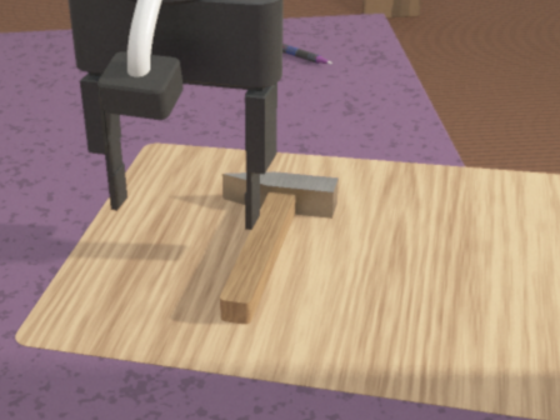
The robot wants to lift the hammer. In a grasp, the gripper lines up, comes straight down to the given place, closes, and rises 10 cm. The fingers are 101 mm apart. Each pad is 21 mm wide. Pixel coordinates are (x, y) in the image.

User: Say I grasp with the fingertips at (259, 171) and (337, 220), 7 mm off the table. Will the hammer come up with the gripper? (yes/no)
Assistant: yes
